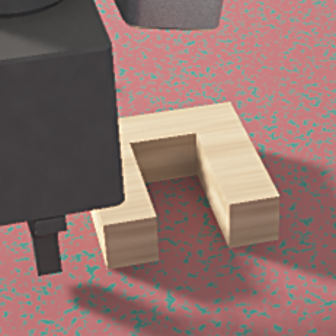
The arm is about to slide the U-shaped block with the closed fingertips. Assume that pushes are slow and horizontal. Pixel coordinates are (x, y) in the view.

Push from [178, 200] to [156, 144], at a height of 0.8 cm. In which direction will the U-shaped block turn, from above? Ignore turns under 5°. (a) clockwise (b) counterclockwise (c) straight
c
